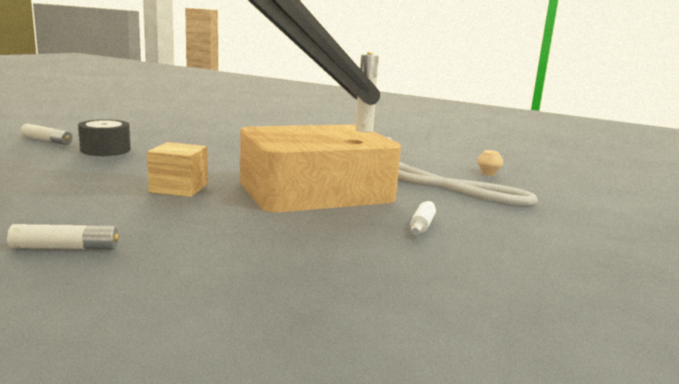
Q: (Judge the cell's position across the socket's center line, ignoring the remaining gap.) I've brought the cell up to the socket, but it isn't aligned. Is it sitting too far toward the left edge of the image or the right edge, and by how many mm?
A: The right edge, 5.7 mm

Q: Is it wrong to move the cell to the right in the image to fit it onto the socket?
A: Yes
